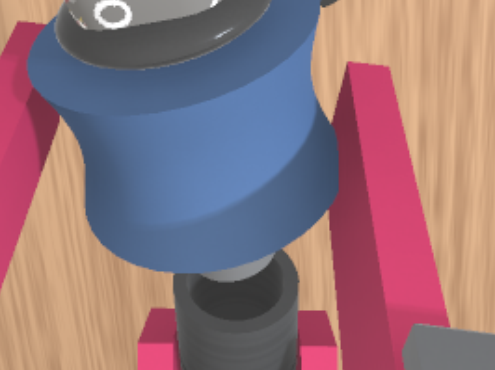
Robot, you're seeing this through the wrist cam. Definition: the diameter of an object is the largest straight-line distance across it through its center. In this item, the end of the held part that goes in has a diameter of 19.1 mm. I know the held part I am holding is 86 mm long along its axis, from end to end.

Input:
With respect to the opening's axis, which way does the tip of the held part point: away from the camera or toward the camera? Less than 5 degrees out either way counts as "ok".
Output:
ok

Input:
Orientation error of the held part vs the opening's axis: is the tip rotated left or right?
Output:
right

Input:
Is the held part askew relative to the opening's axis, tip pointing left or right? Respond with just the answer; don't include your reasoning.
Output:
right

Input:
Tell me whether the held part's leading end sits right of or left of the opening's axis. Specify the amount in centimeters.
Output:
0.0 cm

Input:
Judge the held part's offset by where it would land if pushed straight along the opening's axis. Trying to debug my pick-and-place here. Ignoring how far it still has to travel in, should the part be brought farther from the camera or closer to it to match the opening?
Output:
Farther

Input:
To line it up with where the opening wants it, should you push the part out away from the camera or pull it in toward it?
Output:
Push out
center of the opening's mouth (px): (235,279)
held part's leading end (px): (232,246)
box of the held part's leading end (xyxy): [189, 214, 276, 281]
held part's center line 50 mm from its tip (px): (175,42)
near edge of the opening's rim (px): (236,320)
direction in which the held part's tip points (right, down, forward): [0.23, 0.83, 0.51]
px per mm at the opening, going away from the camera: 3.7
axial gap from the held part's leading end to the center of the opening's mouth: 1.2 cm
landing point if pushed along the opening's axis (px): (234,287)
